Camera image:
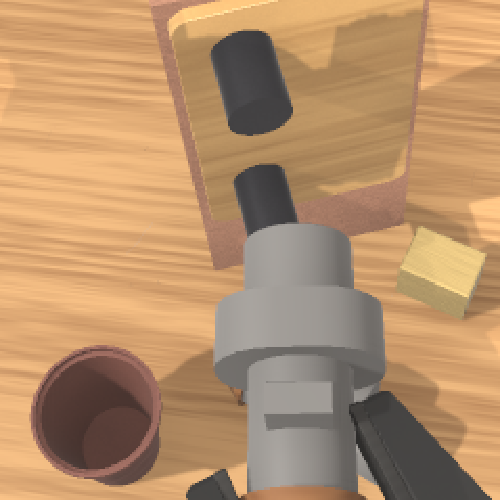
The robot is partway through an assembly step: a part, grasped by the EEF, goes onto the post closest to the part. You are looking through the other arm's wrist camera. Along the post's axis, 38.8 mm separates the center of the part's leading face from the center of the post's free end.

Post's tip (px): (260, 117)
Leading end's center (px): (297, 245)
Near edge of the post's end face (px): (255, 100)
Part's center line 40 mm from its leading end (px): (301, 452)
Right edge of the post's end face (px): (292, 108)
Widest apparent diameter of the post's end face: 67 px
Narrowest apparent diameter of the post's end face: 34 px
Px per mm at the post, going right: 4.4
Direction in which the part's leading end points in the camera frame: [0.01, -0.84, 0.54]
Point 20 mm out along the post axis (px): (282, 192)
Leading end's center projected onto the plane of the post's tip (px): (252, 87)
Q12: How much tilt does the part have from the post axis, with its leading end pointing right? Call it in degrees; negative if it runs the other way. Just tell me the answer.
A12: 13
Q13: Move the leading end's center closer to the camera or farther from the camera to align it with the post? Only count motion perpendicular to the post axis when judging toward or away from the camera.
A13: Farther
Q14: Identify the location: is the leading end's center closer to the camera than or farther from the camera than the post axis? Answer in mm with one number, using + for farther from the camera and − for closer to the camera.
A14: -13
